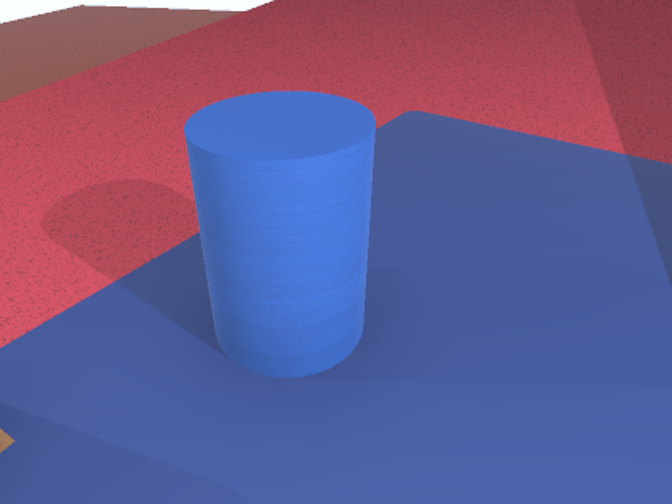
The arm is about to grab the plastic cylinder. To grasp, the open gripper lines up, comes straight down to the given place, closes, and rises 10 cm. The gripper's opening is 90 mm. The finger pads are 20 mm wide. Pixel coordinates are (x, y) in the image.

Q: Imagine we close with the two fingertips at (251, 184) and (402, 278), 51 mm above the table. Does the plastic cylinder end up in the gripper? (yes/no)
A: yes
